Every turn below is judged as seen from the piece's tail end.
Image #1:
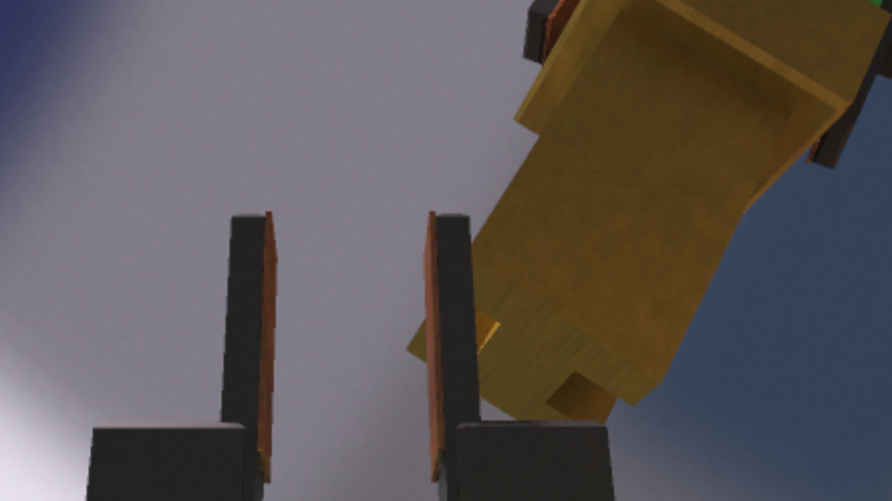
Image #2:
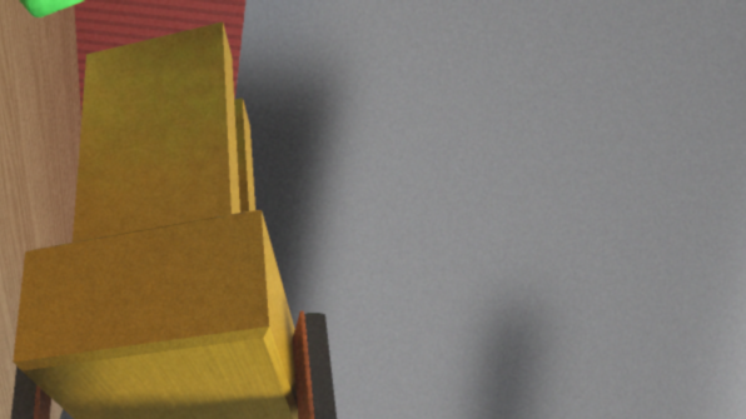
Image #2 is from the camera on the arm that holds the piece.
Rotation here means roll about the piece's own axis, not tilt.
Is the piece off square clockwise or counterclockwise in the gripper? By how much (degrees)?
counterclockwise, 16°
